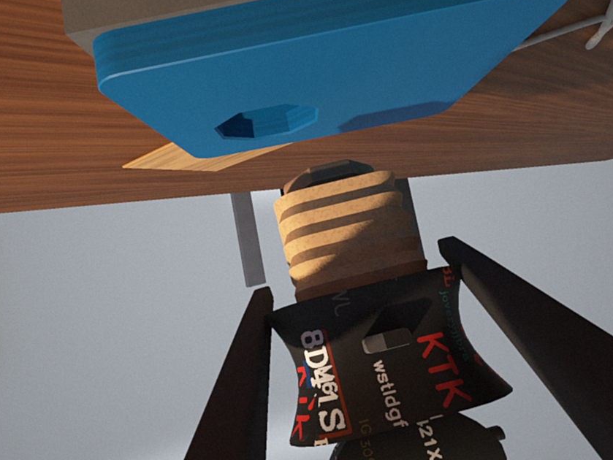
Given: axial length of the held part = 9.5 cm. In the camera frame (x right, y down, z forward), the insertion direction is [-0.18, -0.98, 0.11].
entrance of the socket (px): x=268, y=124
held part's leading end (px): x=326, y=182
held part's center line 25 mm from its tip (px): x=347, y=253
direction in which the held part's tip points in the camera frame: [-0.23, -0.90, 0.37]
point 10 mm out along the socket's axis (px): x=273, y=154
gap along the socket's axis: 21.3 mm
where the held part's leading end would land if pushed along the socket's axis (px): x=314, y=121
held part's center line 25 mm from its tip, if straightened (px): x=341, y=256
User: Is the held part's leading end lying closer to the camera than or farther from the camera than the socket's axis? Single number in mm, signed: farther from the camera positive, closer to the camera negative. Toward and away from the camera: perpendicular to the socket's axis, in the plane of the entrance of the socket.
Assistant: 6.5
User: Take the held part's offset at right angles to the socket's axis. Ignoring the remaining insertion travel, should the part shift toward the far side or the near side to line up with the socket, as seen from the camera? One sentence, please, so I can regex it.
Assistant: It should shift toward the near side.
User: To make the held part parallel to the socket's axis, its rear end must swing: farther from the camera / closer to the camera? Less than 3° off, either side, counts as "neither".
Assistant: farther
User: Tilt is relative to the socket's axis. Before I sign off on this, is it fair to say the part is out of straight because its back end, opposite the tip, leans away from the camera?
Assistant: No
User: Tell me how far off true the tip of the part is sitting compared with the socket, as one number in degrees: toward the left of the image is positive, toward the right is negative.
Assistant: 4°
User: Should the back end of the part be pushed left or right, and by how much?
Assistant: Left, 4°
